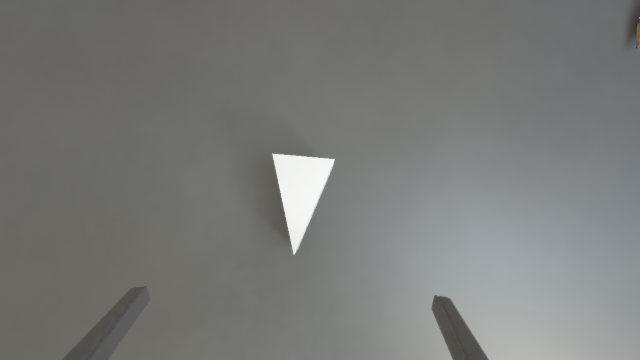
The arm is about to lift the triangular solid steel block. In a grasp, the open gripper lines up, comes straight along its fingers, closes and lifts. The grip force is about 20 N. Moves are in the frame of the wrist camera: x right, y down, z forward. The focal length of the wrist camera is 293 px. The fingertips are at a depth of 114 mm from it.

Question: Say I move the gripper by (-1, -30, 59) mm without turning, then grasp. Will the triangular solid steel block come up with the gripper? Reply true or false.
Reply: false

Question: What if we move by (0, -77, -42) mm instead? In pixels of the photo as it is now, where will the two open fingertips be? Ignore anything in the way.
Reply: (50, 43) and (497, 56)

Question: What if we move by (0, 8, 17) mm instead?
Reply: (170, 295) and (418, 303)

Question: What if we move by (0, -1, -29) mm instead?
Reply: (89, 327) and (472, 339)

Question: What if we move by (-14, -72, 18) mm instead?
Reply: (140, 117) and (385, 124)

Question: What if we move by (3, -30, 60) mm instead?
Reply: (213, 202) and (399, 208)

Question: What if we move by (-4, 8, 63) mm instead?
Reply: (203, 266) and (386, 271)

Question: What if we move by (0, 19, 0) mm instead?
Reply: (148, 342) and (432, 351)
